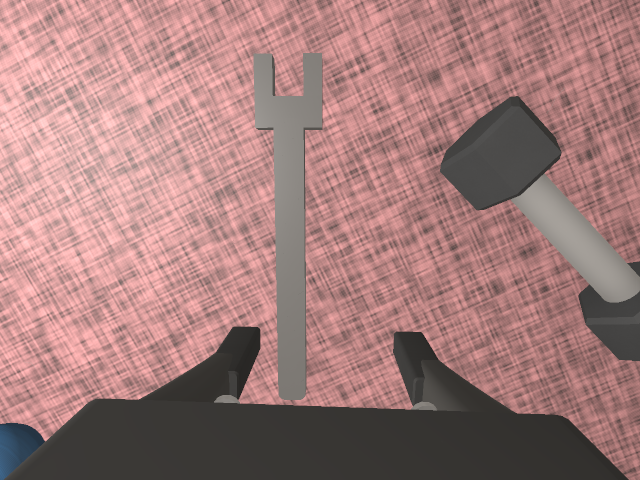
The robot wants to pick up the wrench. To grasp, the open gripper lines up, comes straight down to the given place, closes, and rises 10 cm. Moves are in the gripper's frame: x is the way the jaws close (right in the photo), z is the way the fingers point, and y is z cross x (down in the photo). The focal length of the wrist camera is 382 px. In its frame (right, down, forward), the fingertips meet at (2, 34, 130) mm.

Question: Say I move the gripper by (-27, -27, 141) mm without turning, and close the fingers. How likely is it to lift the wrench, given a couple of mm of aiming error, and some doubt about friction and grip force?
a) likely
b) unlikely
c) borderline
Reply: a

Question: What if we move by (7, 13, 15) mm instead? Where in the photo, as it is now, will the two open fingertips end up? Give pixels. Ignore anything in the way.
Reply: (285, 355) and (403, 359)
